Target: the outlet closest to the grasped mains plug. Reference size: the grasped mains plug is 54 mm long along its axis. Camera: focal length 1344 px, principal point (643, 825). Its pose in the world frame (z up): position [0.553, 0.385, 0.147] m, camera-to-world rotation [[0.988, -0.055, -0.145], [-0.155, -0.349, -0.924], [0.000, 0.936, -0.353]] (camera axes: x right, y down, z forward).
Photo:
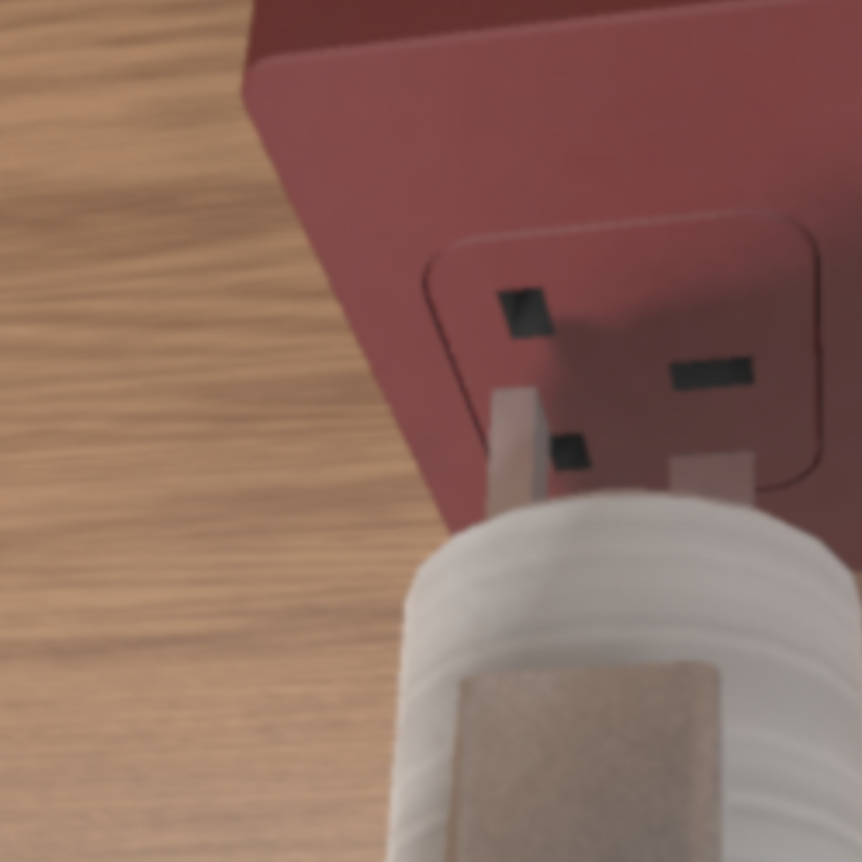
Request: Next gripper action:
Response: It's lined up and straight, so push it straight in.
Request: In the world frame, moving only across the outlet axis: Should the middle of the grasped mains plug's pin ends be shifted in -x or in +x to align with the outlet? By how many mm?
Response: +x, 0.1 mm
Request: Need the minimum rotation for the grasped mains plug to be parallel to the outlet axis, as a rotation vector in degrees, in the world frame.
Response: [0, 0, 0]
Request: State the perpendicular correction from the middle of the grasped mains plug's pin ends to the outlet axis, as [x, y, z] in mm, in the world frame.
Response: [0.1, 0.0, 0.0]
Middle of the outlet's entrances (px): (639, 380)
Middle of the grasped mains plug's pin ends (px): (638, 468)
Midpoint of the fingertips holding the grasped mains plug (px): (643, 827)
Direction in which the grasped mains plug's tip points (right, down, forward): [0.00, -0.94, 0.35]
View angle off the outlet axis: 51 deg
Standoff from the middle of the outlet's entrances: 10.8 mm
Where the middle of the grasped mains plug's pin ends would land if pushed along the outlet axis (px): (638, 380)
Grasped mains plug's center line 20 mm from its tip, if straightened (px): (637, 645)
